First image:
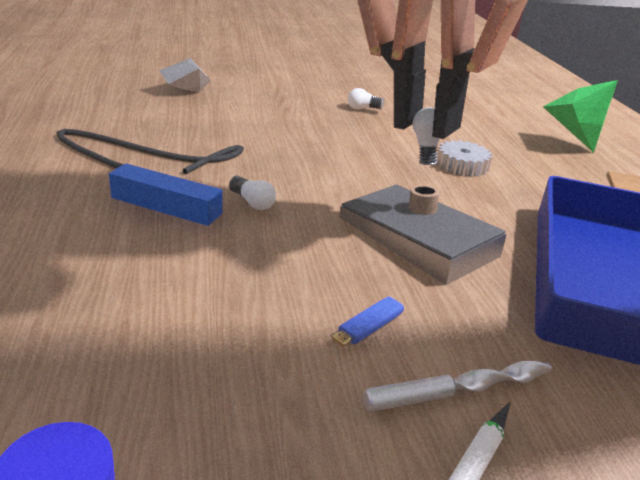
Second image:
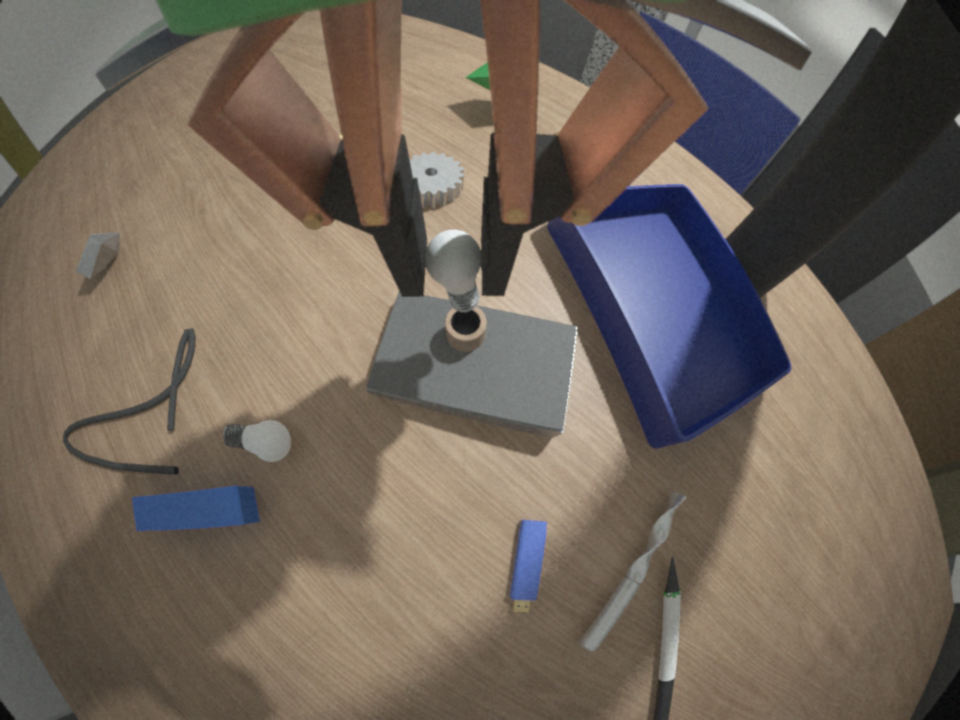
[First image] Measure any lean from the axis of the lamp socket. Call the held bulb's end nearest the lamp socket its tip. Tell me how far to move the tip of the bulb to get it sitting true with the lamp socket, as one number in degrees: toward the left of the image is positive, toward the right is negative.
5°
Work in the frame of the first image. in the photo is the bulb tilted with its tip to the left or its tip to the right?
right
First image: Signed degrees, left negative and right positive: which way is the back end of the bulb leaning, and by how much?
-5°
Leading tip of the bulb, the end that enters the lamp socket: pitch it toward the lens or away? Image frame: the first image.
Away
